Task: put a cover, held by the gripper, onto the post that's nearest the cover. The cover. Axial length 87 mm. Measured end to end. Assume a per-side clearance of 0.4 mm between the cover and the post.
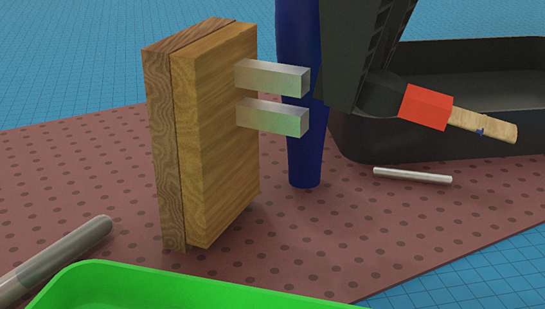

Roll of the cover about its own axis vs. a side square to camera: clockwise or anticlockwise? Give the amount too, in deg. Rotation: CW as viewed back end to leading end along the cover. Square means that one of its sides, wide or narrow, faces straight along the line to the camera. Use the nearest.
anticlockwise, 21°
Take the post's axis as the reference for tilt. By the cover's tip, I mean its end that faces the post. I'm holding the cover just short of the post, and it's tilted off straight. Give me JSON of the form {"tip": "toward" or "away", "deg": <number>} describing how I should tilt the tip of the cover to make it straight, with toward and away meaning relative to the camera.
{"tip": "away", "deg": 11}
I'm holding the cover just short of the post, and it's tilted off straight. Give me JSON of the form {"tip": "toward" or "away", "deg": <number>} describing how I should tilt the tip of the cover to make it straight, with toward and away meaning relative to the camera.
{"tip": "away", "deg": 11}
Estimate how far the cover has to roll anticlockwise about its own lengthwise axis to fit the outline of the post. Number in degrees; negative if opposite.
2
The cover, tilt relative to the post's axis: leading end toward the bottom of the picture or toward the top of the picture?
up
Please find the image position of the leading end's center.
(320, 74)
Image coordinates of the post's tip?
(305, 83)
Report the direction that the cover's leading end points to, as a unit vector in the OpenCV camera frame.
[-0.93, -0.32, 0.18]
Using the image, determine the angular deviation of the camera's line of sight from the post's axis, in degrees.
70°
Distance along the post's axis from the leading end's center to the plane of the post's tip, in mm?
6.3 mm
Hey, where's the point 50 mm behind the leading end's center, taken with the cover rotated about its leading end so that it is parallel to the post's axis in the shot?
(432, 91)
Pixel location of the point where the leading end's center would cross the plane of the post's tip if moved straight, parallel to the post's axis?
(308, 72)
